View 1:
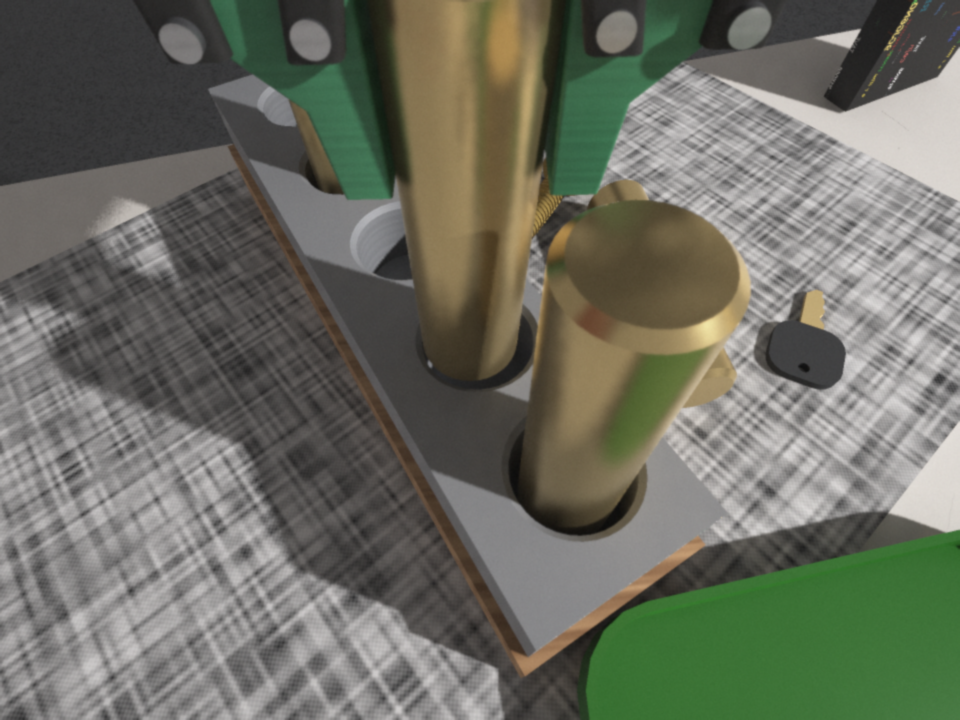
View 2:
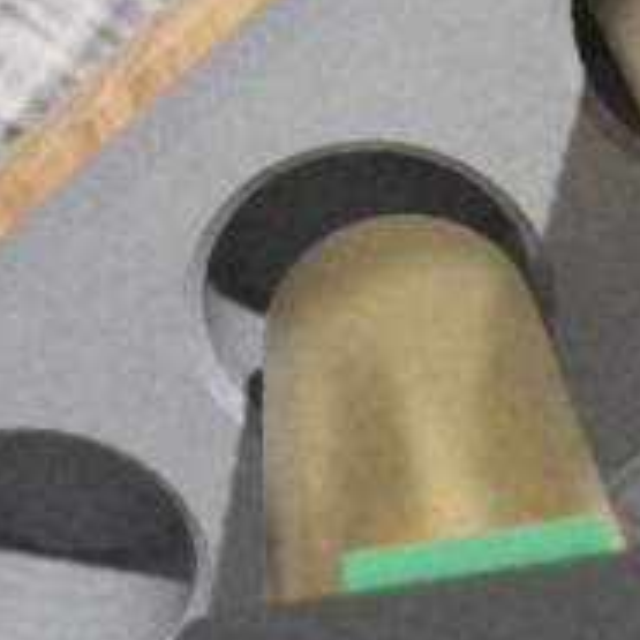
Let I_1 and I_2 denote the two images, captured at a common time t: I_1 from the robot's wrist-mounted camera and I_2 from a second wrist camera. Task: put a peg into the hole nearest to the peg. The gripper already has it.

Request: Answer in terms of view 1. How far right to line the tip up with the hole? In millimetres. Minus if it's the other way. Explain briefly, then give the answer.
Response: Tip at (469, 342), hole at (477, 337)
Gap along the axis ≈ 0.8 mm
Pushed straight in, it lands at (470, 344)
Its miss has a component of 8.0 px left
Scale that way ≈ 3.71 px/mm
Offset = 8.0 / 3.71 = 2.2 mm
Answer: +2.2
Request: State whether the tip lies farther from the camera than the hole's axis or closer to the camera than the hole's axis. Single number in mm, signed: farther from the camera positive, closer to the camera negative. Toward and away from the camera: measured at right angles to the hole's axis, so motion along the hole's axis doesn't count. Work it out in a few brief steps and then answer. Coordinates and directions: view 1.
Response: View 1: tip at (469, 342), hole at (477, 337)
View 2: tip at (399, 331), hole at (369, 312)
Let g be the gap along the axis, d the offset away from view 1's camera, and s the offset to the right in view 1
s ≈ -2.2 mm
In view 1 it looks -1.4 mm out along the axis: 0.56 g + 0.83 d + 0.01 s = -1.4
In view 2 it looks 2.6 mm across the axis (right is positive): -0.98 d - 0.2 s = 2.6
Solving: g = 0.8 mm, d = -2.2 mm
Answer: -2.2
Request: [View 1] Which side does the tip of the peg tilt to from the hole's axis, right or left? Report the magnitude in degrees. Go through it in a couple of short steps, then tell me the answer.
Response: Tip at (469, 342)
50 mm back along its center line: (468, 205)
If it were straight, that would be at (460, 194)
The difference has a component of 7.8 px right
At about 5.39 px/mm, that's 7.8 / 5.39 = 1.4 mm
Its back end leans asin(1.4 / 50) = 2° that way, so its tip points left
Answer: Left, 2°
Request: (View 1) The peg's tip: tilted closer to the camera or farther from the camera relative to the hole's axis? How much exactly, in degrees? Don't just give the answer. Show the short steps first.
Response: If it were straight, the peg would be seen about 34° from end-on
It's seen about 30° from end-on
Its back end leans 34 - 30 = 4° closer to the camera, so its tip points farther from the camera
Answer: Farther, 4°
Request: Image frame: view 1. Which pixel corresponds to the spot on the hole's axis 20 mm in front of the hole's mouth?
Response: (475, 289)
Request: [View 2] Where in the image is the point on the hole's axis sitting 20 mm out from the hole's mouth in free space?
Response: (373, 437)
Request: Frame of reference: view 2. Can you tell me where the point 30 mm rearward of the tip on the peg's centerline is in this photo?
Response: (435, 525)
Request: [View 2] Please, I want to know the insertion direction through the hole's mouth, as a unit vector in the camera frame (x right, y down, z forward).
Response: [-0.01, -0.39, 0.92]
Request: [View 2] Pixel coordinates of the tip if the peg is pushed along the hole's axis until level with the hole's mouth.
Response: (398, 327)
